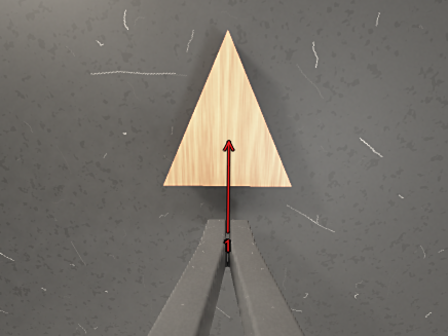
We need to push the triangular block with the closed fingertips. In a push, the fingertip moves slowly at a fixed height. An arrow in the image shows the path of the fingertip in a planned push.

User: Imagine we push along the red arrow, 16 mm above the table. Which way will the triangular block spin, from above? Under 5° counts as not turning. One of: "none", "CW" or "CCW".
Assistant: none
